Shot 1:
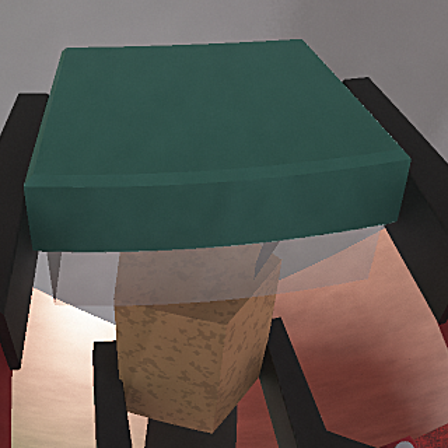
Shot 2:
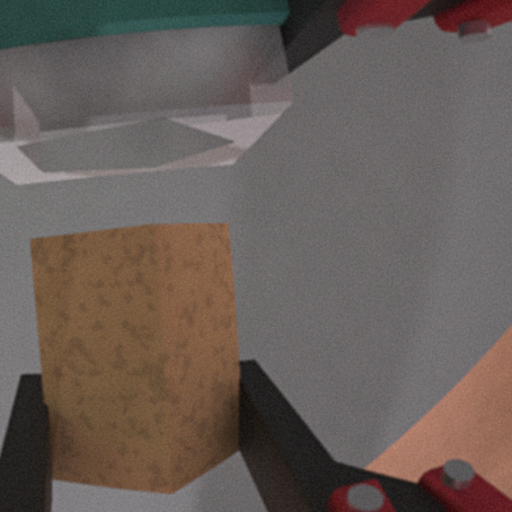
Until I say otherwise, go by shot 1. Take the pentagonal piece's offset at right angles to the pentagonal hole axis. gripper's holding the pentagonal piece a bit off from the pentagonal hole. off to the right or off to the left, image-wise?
to the left
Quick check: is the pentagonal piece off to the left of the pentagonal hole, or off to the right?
It's off to the left.
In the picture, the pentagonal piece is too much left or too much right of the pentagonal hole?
Too much left
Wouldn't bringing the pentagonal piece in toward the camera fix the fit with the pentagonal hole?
Yes
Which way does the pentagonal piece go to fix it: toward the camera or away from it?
Toward the camera, 1.2 mm.
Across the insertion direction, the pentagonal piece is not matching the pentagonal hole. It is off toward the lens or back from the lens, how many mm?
Back from the lens, 1.2 mm.
